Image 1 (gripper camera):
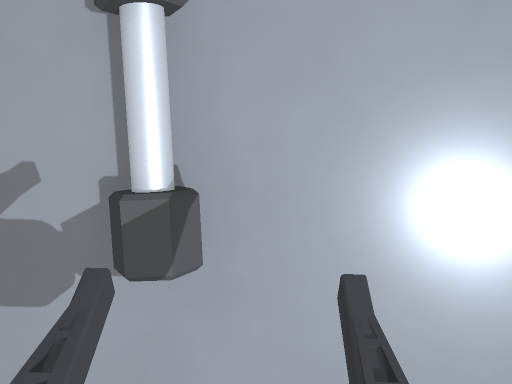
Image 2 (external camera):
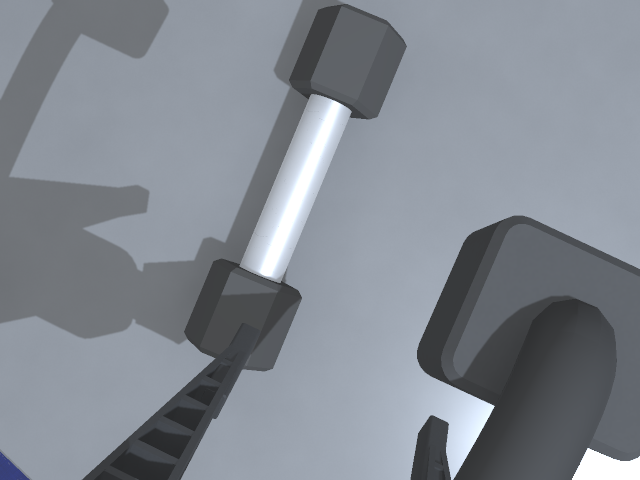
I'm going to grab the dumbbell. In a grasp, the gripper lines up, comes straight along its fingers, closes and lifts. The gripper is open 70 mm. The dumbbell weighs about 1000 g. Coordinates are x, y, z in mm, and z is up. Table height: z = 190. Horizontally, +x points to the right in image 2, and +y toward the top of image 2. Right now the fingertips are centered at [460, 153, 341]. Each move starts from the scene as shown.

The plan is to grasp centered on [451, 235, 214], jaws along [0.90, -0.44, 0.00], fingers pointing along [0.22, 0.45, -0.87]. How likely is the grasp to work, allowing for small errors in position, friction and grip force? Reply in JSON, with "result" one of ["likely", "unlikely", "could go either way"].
{"result": "likely"}

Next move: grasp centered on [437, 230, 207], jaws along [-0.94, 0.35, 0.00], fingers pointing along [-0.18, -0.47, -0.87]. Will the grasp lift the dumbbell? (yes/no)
yes

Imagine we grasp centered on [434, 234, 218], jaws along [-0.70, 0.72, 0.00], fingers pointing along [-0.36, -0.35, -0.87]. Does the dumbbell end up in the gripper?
No

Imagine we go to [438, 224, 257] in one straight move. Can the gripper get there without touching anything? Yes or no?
Yes

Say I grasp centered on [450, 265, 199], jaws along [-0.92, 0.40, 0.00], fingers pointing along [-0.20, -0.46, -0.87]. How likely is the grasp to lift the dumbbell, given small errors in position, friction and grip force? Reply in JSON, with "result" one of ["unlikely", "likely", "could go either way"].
{"result": "could go either way"}

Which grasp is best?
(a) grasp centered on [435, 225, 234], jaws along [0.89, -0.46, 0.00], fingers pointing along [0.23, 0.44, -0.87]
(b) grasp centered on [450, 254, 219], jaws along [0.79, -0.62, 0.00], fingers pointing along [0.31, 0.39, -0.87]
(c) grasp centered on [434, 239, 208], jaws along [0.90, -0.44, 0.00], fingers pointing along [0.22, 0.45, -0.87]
(c)
